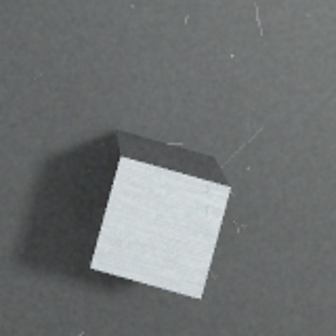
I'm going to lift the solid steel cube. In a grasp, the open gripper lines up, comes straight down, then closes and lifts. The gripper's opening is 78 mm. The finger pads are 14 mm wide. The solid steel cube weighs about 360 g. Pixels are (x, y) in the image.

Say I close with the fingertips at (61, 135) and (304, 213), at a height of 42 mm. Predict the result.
The fingers miss it, and close on air.
